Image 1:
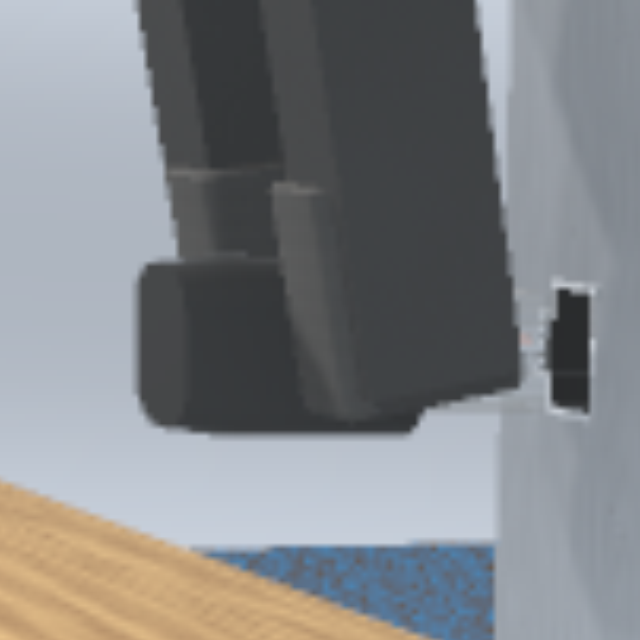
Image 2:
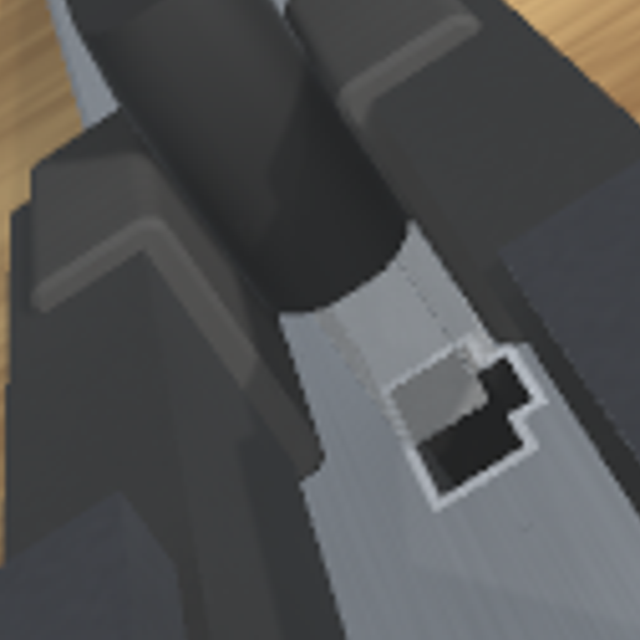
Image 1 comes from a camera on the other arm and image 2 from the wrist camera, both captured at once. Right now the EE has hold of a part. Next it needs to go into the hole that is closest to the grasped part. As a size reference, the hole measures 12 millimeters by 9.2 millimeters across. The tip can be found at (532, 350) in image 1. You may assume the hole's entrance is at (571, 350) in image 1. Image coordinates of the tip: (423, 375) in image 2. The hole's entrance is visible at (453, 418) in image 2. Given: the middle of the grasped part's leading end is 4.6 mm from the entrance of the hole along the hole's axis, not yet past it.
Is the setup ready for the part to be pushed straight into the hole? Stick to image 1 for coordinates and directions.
Yes. It's lined up and straight, so slide it straight in.
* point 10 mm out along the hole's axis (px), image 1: (486, 349)
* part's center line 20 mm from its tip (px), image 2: (286, 177)
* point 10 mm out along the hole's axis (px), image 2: (387, 325)
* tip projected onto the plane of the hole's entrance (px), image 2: (453, 418)
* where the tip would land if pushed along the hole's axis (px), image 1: (571, 350)
